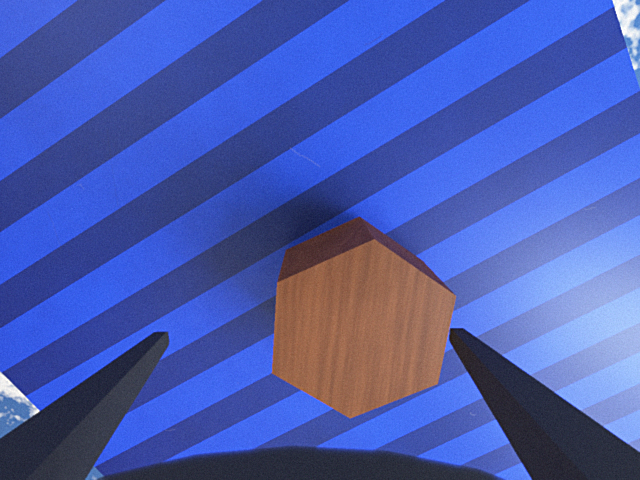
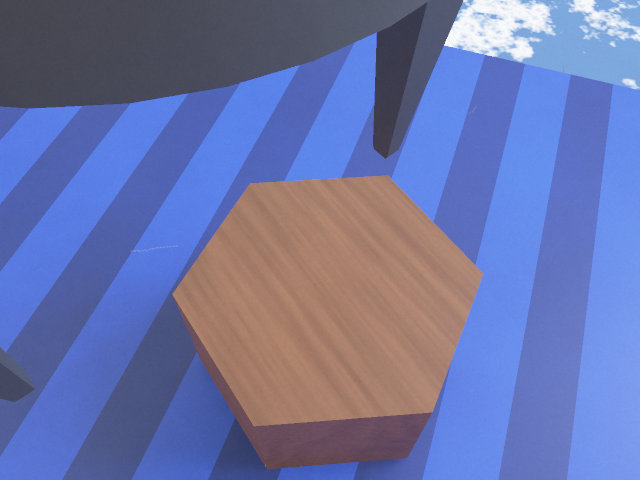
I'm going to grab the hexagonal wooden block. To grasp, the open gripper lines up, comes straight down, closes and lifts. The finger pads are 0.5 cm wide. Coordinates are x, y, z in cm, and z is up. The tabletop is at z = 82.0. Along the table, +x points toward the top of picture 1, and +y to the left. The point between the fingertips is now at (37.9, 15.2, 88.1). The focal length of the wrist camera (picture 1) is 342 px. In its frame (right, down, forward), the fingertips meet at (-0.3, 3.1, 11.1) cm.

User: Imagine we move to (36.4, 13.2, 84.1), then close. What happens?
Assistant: It's held firmly, and lifts cleanly.

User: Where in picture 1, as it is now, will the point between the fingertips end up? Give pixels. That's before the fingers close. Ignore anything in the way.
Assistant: (356, 317)

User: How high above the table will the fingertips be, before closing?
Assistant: 2.1 cm
